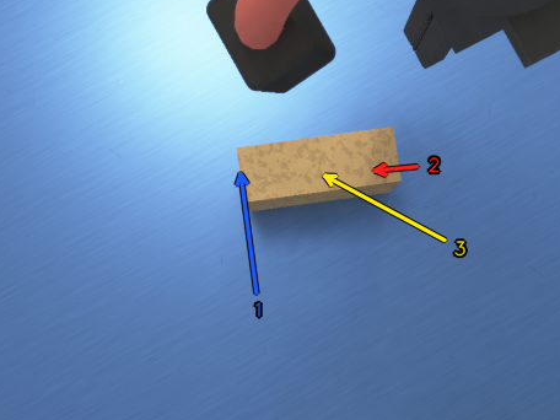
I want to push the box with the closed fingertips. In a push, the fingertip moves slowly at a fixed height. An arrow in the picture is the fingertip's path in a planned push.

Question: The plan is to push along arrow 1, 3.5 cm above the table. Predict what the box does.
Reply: It slides, and turns clockwise by about 25° (seen from above).
